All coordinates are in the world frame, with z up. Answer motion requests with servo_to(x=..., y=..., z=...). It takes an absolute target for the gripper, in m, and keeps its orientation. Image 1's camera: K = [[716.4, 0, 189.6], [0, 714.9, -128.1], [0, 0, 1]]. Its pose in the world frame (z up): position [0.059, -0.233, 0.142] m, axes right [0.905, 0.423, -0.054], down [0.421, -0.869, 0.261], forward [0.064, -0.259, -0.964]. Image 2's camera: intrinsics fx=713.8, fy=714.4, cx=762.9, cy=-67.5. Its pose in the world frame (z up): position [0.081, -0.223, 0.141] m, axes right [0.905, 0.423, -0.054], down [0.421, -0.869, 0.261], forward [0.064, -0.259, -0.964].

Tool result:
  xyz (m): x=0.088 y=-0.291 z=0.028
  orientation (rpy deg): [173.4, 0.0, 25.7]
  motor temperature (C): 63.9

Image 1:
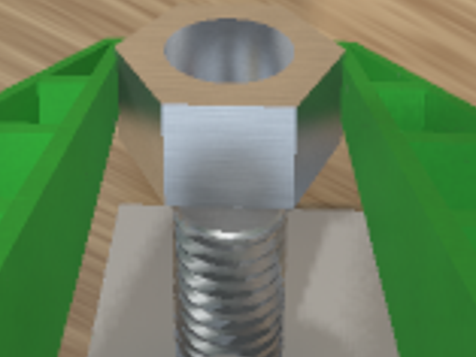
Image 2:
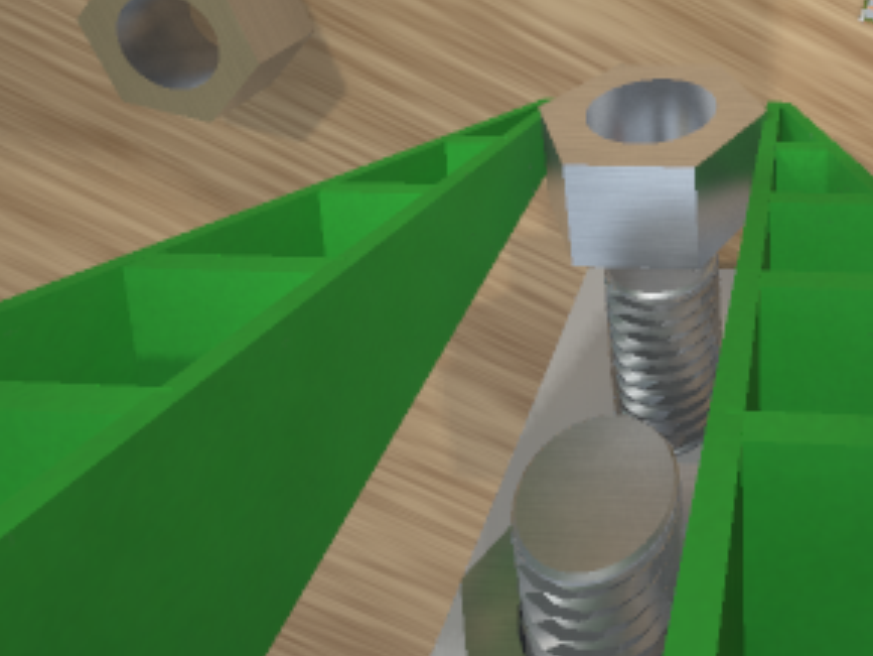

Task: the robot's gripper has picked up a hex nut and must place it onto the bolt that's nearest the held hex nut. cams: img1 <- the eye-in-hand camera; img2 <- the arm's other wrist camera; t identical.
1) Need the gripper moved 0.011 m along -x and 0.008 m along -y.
servo_to(x=0.077, y=-0.299, z=0.028)
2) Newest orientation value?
[173.4, 0.0, 25.7]
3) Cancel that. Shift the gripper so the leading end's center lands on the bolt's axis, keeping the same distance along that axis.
servo_to(x=0.088, y=-0.291, z=0.028)
